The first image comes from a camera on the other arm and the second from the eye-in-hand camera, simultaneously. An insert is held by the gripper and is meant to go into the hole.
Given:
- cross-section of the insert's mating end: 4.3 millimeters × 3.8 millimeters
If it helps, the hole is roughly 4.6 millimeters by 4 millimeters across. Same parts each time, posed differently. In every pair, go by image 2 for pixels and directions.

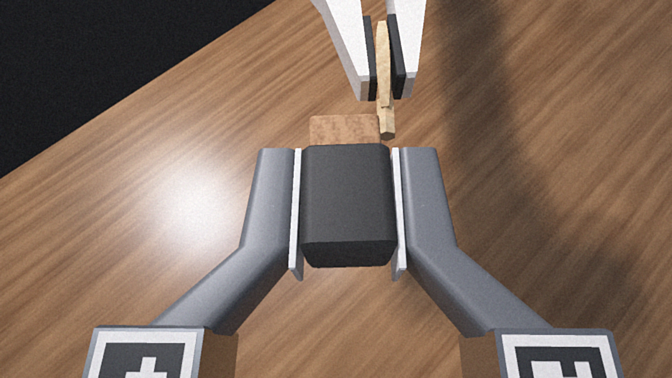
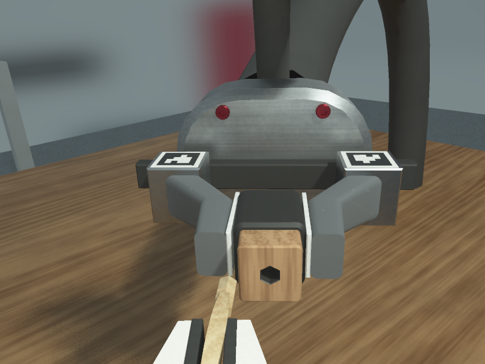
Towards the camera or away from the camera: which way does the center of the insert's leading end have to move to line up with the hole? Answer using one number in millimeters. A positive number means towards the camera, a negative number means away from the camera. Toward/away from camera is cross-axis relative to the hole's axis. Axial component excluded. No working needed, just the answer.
+2.7
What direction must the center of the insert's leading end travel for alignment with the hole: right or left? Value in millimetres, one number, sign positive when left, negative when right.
-9.2
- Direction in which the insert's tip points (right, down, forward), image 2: [0.10, -0.38, 0.92]

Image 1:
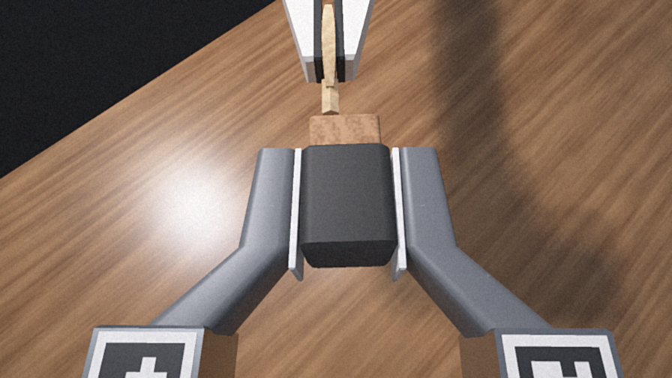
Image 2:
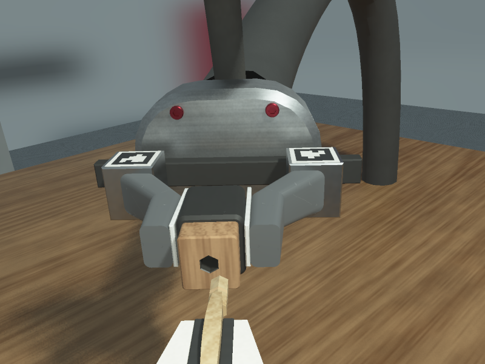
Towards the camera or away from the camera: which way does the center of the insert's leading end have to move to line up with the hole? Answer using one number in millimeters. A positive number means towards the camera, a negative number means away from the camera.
+0.7
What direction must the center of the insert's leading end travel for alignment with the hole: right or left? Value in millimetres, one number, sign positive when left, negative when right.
+3.0
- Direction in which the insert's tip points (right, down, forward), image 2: [0.01, -0.38, 0.92]

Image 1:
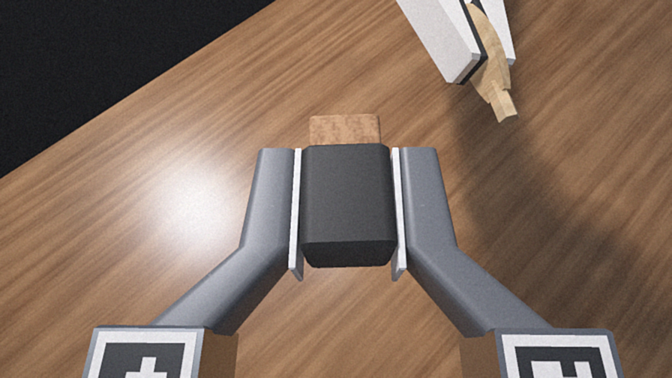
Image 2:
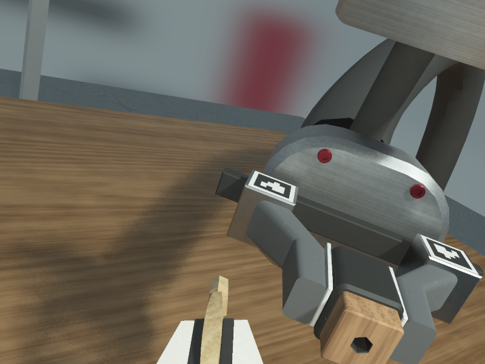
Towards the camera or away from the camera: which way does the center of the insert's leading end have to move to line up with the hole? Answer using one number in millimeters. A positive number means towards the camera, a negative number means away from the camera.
-13.1
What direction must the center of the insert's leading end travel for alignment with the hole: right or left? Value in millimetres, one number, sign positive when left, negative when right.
-32.3
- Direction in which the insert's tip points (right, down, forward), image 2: [0.01, -0.38, 0.92]

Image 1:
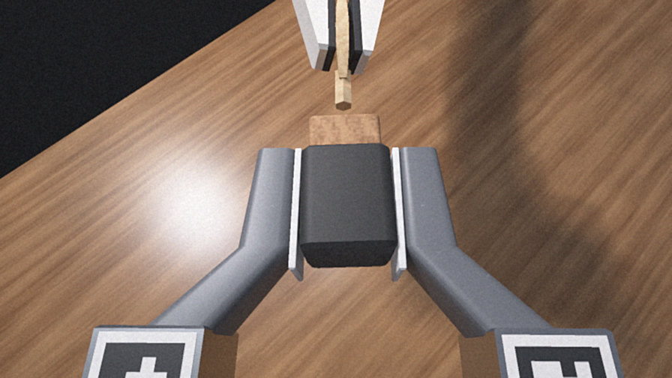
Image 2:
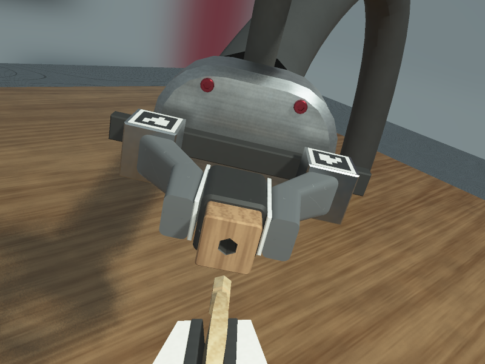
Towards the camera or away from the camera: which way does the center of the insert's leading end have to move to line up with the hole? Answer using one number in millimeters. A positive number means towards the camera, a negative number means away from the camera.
+3.1
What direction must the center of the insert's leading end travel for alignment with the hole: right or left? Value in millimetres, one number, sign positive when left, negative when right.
-0.4
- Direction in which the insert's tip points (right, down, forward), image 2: [0.03, -0.39, 0.92]

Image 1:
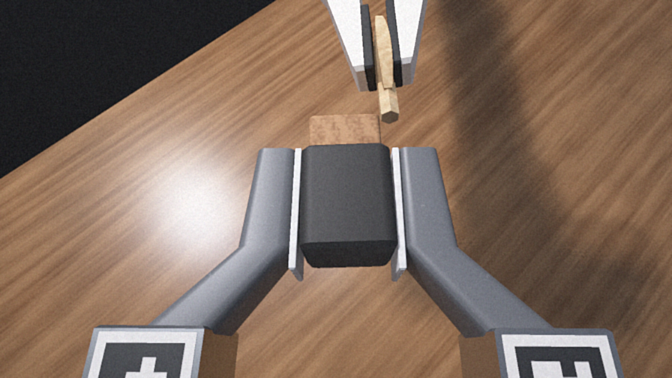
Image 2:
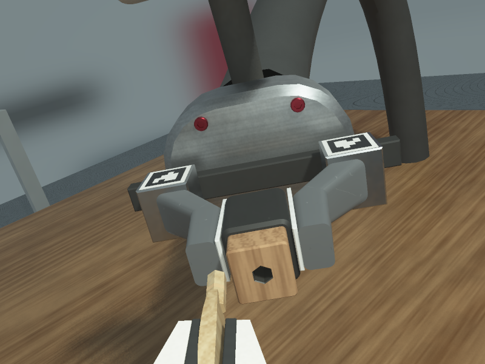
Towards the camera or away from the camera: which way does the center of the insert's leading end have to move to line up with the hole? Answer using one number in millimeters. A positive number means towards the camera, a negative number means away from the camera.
-0.5
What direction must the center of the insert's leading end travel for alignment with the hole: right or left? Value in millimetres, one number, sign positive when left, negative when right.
-10.1
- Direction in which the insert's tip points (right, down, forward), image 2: [-0.02, -0.51, 0.86]
